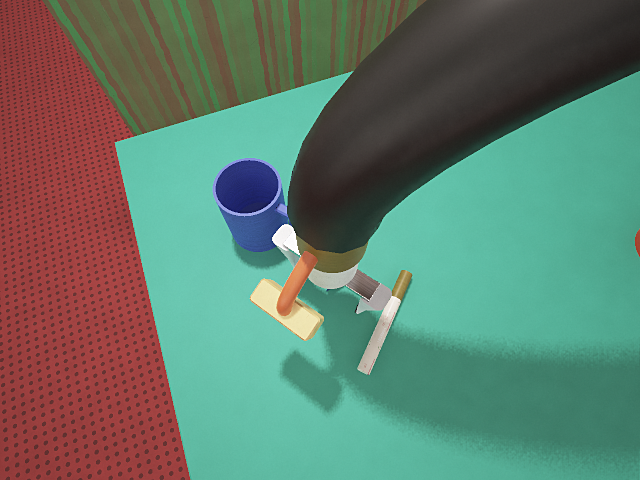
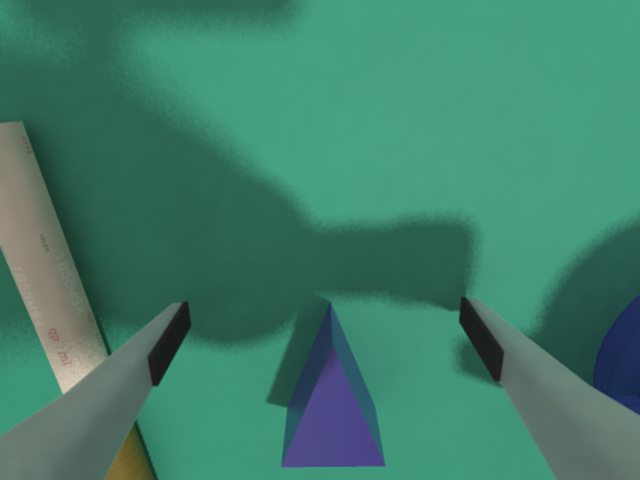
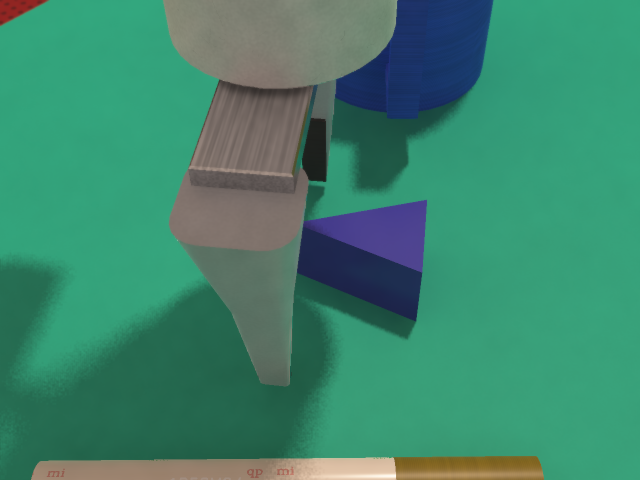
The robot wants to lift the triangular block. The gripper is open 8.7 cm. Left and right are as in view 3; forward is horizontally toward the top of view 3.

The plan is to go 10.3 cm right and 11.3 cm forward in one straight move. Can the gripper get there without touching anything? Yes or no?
No
